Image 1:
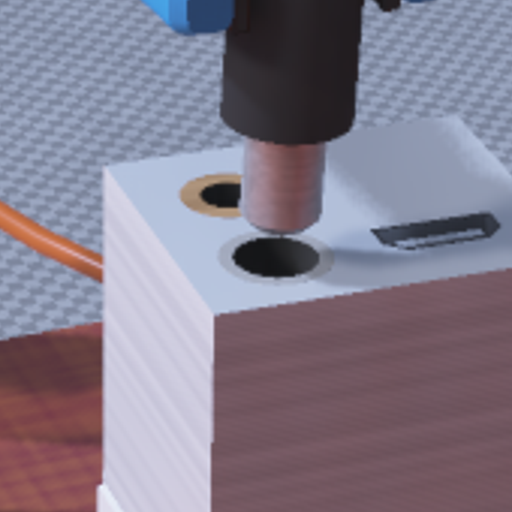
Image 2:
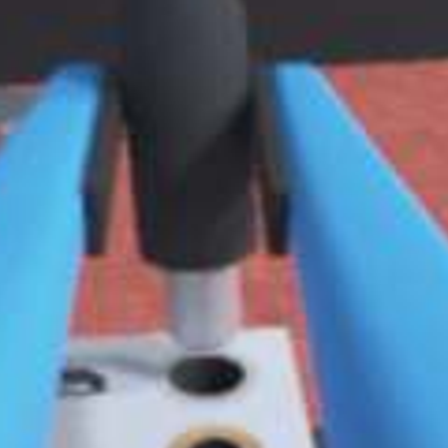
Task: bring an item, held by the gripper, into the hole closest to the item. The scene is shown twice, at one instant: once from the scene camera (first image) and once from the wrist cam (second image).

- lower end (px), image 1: [279, 223]
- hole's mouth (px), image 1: [276, 257]
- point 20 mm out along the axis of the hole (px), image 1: [280, 107]
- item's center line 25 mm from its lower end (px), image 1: [293, 31]
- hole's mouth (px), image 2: [207, 375]
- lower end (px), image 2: [205, 337]
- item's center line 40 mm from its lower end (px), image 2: [182, 53]
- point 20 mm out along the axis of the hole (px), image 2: [202, 240]
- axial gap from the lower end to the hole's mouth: 5.2 mm
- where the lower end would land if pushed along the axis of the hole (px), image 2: [206, 371]
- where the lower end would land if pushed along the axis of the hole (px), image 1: [278, 261]
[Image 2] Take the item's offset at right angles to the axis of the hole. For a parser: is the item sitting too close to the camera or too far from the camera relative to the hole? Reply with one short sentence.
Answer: It is too far from the camera.
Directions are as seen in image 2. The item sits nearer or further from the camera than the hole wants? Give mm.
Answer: Further, 1.0 mm.
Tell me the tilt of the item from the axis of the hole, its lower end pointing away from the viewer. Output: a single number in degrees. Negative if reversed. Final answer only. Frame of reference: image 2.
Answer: 0.5
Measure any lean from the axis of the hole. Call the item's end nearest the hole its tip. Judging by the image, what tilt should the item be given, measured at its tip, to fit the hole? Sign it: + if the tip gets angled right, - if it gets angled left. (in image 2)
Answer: -2.5°
